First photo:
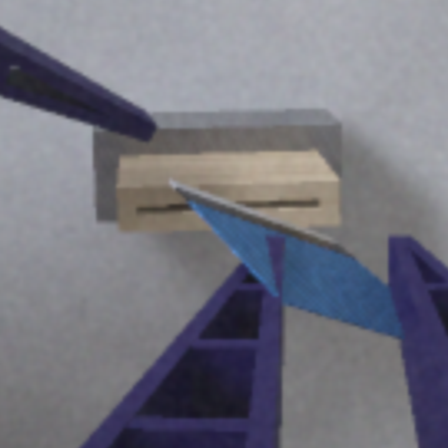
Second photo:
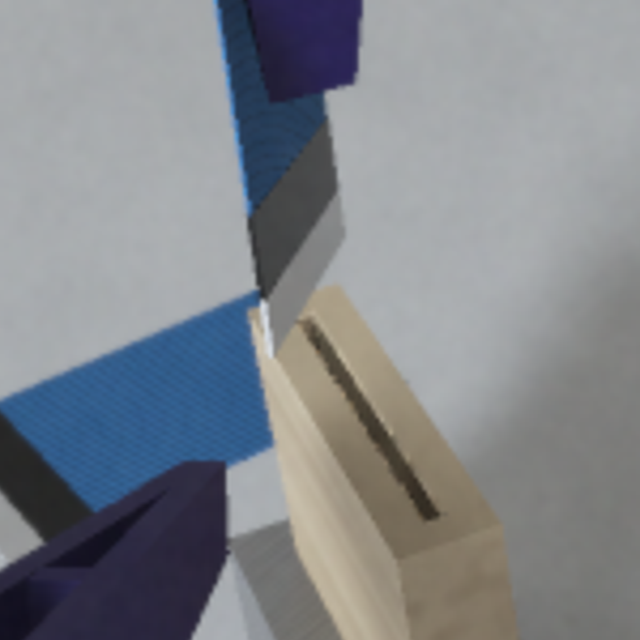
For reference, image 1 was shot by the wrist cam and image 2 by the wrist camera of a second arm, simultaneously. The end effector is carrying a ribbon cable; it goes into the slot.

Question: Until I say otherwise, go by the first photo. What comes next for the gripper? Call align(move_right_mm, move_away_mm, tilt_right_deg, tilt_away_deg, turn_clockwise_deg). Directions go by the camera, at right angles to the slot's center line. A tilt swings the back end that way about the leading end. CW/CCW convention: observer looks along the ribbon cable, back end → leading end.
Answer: align(-3.2, 0.9, -12, -9, -25)
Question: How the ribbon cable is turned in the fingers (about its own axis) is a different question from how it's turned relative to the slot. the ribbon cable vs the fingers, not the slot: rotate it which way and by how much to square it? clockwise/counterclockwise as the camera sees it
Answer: counterclockwise, 27°
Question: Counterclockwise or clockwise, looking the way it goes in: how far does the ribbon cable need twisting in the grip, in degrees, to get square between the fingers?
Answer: counterclockwise, 27 degrees
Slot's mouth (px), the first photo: [229, 207]
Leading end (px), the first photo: [252, 210]
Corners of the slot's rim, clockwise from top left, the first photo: [137, 206], [320, 200], [320, 207], [138, 213]
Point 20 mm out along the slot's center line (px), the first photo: [240, 241]
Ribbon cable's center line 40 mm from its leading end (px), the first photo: [362, 312]
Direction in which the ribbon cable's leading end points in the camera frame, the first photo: [-0.38, -0.23, 0.90]
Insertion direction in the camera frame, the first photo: [-0.14, -0.15, 0.98]
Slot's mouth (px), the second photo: [364, 408]
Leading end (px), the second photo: [310, 292]
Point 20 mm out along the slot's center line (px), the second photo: [323, 178]
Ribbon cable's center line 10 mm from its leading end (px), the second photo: [291, 161]
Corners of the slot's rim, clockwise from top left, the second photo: [298, 317], [312, 313], [441, 513], [424, 518]
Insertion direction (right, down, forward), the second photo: [0.08, 0.87, 0.49]
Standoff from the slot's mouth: 1.0 cm
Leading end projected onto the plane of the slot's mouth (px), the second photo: [330, 397]
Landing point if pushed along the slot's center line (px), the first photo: [246, 195]
